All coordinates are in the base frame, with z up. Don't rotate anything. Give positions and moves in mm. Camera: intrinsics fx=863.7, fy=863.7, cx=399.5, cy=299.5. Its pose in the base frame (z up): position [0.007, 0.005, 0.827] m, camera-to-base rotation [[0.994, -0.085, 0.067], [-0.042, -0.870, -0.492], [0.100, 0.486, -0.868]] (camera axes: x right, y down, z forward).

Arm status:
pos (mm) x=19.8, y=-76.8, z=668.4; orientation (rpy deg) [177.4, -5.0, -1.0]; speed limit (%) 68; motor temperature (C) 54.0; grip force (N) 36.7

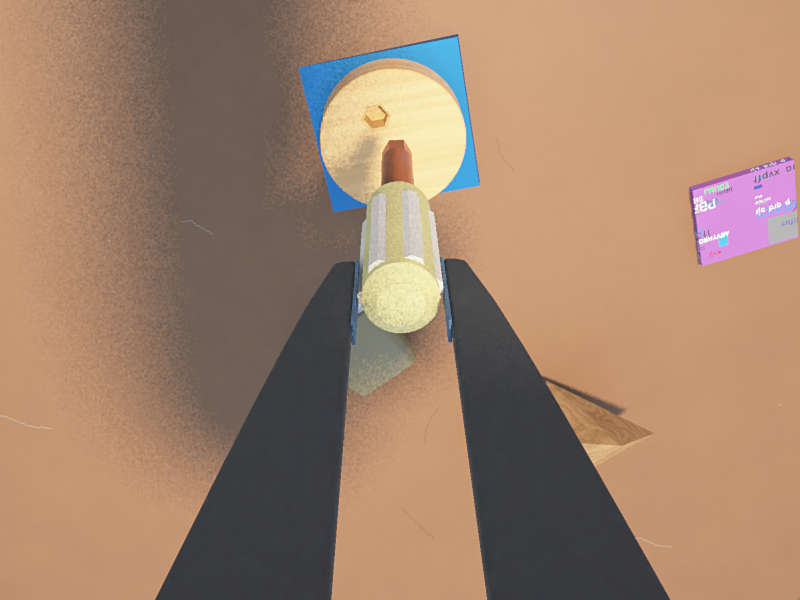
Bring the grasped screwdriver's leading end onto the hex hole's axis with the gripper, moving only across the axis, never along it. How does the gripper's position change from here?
x=-6.4, y=-13.9, z=-0.6

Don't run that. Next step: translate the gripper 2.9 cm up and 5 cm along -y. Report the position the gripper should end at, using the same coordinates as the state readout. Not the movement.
x=19.8, y=-126.8, z=697.4
